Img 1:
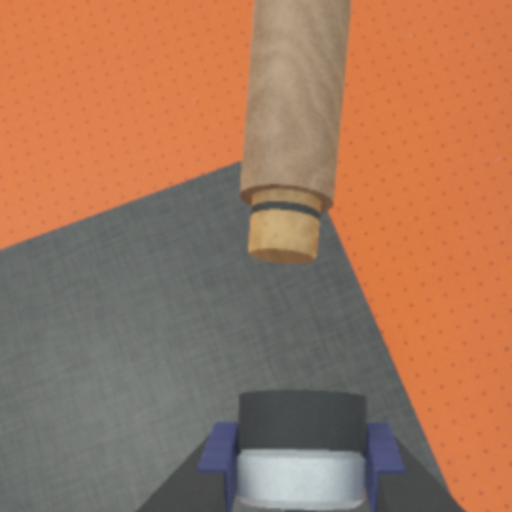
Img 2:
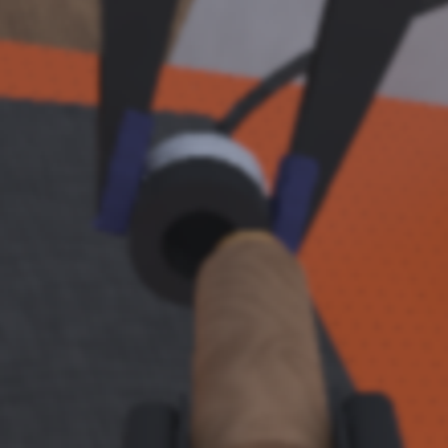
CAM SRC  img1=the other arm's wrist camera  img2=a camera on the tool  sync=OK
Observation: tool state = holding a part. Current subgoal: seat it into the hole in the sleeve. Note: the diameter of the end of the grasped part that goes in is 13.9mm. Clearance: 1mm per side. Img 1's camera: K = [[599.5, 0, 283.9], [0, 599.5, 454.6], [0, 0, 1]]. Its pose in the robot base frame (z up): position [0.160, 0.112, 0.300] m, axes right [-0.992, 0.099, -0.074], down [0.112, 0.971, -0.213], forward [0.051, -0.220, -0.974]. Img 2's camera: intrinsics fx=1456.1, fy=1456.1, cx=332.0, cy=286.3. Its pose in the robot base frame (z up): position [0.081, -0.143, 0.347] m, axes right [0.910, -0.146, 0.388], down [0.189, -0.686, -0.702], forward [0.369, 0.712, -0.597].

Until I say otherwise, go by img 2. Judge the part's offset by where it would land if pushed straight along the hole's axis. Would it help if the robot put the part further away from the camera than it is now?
Yes
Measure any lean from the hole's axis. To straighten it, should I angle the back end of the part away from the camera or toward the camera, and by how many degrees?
Away from the camera, 7 degrees
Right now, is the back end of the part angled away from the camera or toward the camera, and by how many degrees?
Toward the camera, 7 degrees
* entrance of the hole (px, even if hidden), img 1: (302, 397)
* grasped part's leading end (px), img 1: (282, 256)
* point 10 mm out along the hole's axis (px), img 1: (304, 352)
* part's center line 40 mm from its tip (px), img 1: (299, 47)
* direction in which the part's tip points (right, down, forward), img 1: [-0.08, 0.99, 0.11]
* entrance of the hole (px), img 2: (201, 246)
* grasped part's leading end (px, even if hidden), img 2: (251, 266)
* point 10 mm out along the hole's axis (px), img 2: (202, 271)
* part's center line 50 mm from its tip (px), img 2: (258, 393)
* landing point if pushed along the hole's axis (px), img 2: (244, 198)
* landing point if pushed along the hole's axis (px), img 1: (278, 390)
